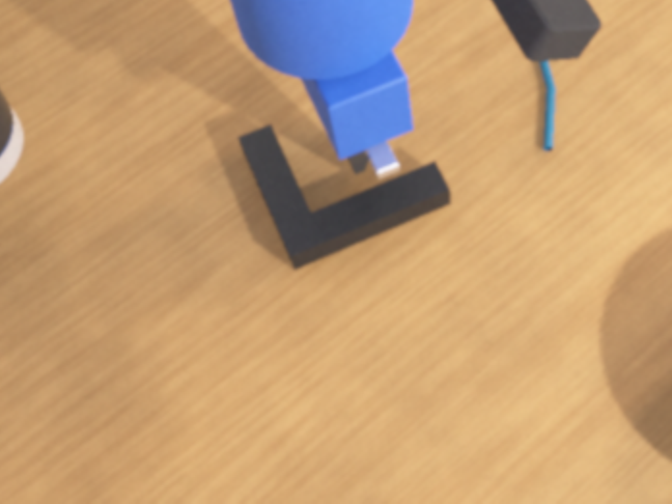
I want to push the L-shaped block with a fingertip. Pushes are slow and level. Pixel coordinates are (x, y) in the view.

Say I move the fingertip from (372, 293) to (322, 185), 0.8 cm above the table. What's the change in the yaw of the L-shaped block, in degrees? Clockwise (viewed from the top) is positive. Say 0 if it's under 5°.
0
